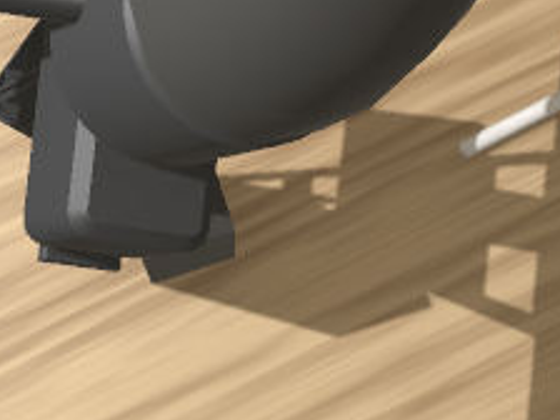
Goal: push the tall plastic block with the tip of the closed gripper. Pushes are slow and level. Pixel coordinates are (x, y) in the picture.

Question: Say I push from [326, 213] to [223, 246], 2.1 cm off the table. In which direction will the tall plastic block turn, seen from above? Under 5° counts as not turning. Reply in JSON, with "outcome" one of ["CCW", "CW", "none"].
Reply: {"outcome": "CW"}

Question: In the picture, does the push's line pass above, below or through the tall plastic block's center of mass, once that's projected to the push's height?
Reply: Below it
